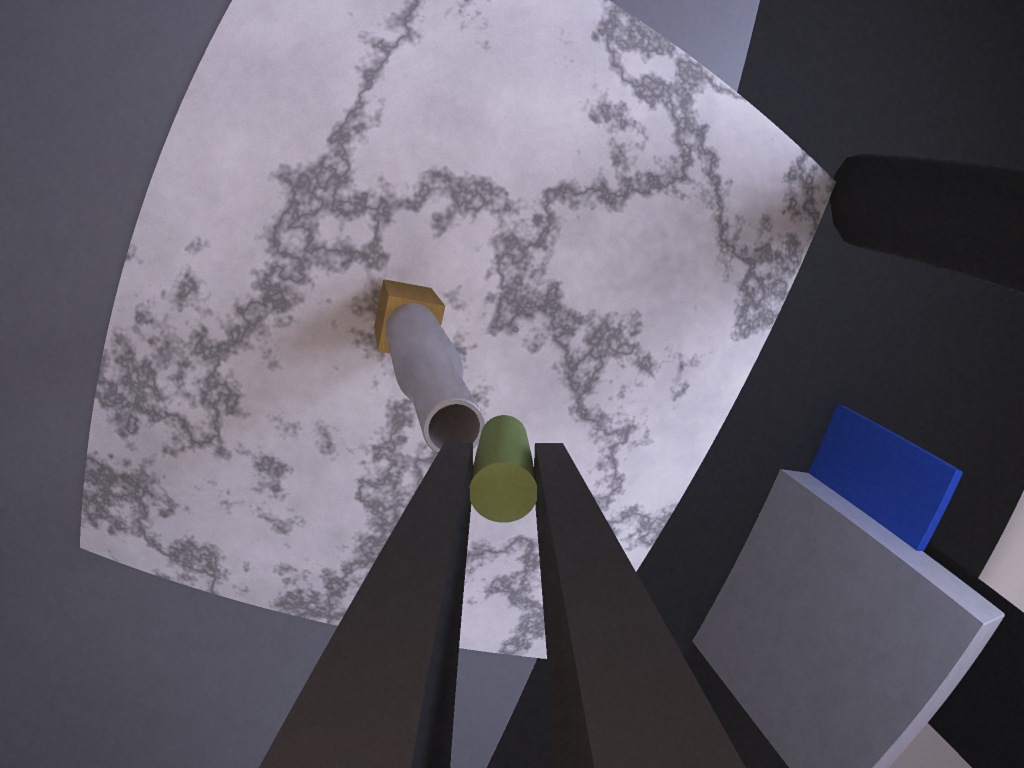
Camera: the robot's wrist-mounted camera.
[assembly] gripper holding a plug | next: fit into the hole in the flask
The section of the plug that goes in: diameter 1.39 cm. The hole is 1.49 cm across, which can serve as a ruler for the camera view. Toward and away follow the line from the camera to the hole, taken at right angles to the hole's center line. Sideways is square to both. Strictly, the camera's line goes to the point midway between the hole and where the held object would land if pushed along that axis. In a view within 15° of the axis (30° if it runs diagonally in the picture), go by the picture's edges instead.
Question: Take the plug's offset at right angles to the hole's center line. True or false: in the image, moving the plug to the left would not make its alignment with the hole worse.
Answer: True
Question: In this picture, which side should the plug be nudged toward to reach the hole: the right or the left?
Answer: It should be nudged toward the left.
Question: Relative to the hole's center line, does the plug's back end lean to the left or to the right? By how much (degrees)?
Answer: 12 deg left
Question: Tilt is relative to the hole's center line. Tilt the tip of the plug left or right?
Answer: Left
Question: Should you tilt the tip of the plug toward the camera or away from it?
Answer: toward
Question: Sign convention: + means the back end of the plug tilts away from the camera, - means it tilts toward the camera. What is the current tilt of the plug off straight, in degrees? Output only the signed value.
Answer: -10
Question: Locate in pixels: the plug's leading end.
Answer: (503, 436)
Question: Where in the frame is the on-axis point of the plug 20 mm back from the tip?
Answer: (503, 468)
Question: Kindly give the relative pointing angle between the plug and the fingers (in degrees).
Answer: 0
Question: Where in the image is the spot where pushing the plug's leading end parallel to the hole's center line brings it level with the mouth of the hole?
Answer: (493, 419)
